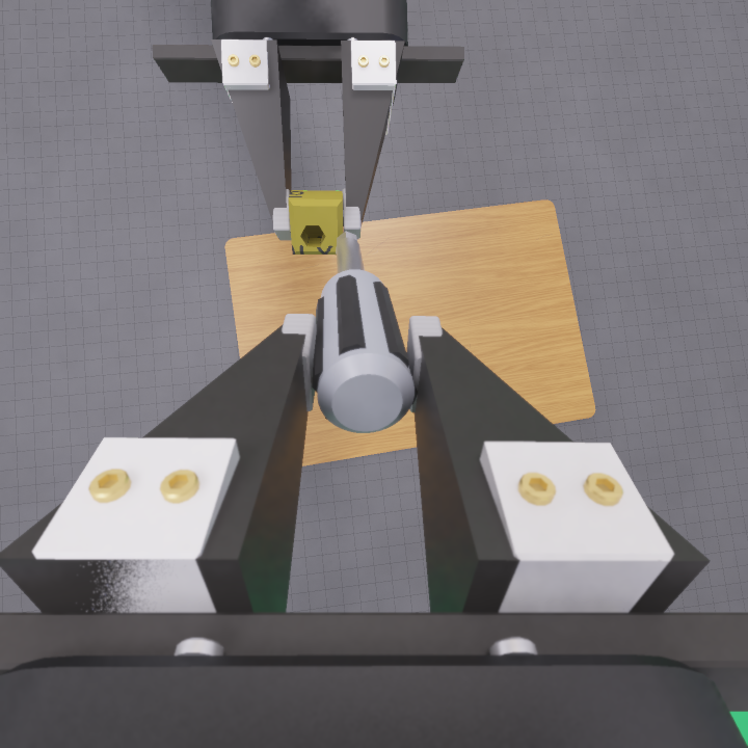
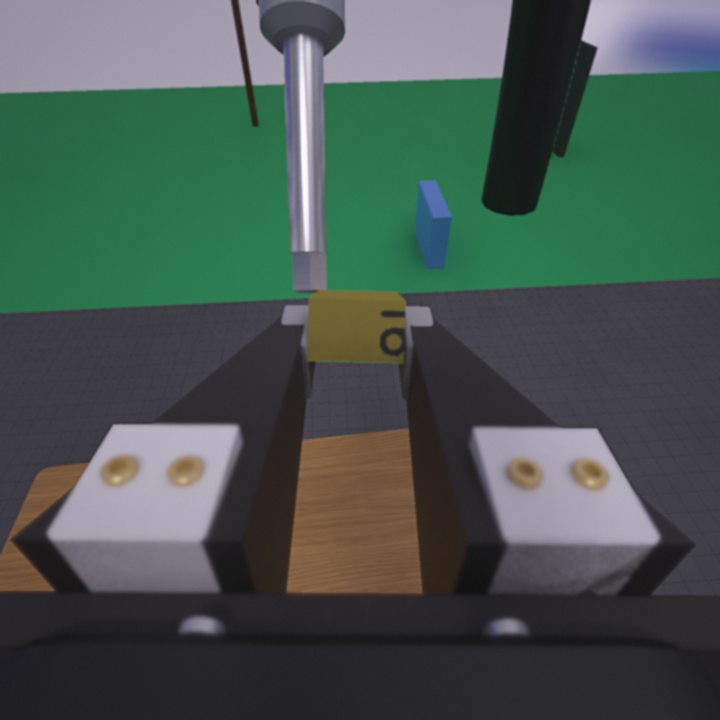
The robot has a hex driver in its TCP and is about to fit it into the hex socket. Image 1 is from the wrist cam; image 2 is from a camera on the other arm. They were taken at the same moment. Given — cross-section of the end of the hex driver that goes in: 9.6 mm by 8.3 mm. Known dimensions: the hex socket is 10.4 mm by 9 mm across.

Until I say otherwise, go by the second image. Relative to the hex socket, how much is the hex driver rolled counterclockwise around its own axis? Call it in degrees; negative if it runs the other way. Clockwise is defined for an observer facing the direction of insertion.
-21
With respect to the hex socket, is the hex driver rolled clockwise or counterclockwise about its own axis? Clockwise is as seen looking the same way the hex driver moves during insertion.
clockwise
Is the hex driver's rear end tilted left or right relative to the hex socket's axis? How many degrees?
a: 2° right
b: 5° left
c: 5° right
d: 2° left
d
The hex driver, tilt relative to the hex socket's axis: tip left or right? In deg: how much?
right, 2°
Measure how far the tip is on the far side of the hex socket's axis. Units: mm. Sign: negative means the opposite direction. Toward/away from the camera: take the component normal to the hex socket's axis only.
3.1
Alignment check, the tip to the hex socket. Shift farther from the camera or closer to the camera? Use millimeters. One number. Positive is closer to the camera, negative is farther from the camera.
3.1
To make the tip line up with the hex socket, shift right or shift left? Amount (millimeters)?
right, 13.9 mm
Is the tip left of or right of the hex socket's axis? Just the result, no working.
left
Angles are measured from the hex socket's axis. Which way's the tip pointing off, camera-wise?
Away from the camera.
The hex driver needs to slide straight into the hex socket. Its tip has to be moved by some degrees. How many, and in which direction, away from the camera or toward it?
3 degrees, toward the camera.
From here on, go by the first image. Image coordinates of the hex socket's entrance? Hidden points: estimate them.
(313, 236)
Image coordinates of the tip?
(347, 242)
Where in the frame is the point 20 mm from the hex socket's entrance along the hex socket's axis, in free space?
(309, 253)
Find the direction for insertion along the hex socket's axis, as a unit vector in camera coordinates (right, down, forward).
[-0.05, -0.58, 0.81]
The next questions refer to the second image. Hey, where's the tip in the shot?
(310, 292)
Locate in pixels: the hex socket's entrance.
(364, 295)
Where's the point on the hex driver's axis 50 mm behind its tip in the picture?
(304, 85)
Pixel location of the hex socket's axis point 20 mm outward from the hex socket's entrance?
(366, 214)
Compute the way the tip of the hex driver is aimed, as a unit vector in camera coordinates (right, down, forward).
[0.01, 0.99, 0.12]
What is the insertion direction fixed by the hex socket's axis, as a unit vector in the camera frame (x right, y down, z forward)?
[-0.03, 1.00, 0.07]
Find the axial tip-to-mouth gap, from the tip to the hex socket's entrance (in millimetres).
0.4 mm
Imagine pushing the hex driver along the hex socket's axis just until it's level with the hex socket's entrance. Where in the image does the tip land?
(309, 294)
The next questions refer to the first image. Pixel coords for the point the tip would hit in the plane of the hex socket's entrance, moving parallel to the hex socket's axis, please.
(347, 241)
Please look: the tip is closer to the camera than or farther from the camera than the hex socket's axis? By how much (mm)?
farther, 0.4 mm
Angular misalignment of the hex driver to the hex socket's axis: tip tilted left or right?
left
